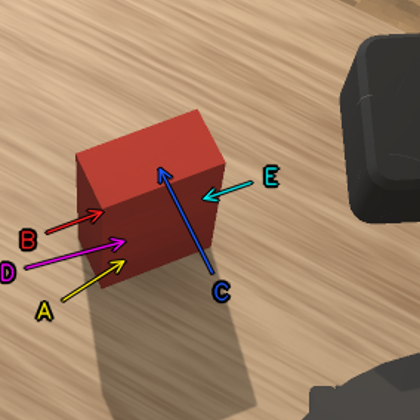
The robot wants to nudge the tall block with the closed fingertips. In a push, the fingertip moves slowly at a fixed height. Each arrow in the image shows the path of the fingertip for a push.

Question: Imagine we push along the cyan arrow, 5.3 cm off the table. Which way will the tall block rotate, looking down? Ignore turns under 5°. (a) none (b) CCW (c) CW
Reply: c

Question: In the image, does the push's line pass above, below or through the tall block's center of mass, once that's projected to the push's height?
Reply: Below it

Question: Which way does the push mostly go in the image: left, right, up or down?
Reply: left
